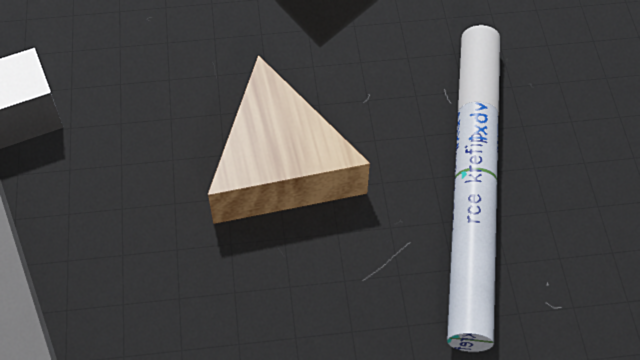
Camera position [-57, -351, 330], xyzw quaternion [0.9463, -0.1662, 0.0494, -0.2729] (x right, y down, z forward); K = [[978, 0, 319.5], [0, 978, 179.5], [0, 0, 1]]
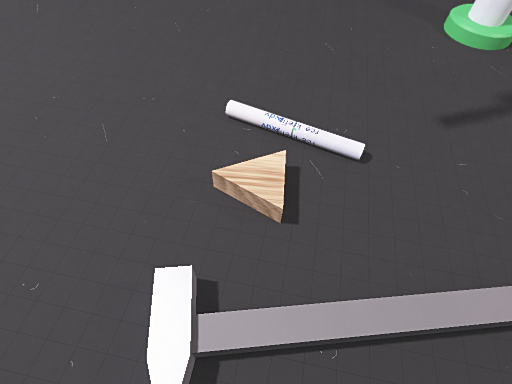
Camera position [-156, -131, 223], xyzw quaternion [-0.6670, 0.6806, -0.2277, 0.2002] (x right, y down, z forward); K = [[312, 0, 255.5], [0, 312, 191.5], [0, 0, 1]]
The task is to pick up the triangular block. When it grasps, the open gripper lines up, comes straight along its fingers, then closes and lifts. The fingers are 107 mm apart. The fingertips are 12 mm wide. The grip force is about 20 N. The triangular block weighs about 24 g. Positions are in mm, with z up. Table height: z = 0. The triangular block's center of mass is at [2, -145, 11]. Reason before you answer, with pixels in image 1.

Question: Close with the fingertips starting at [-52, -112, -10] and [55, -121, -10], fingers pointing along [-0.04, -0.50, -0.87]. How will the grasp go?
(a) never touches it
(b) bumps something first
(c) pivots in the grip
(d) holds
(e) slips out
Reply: Open fingertips: [133, 152] and [379, 99]
Their height above the table: -10 mm
Way in: a finger hits the table at [123, 118].
Answer: b
